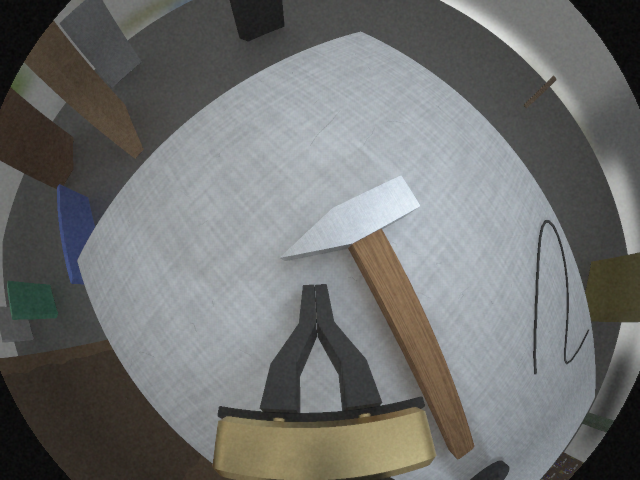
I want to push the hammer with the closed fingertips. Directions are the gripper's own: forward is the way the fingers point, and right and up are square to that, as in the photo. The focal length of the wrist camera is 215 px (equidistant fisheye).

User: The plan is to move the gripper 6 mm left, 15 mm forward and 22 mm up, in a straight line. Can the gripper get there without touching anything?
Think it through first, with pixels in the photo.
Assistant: Path of the gripper's tip: (315, 293) to (304, 254)
Height above the table: 7 mm to 11 mm
After 20 mm, a finger hits the hammer at (295, 255).
Answer: No.
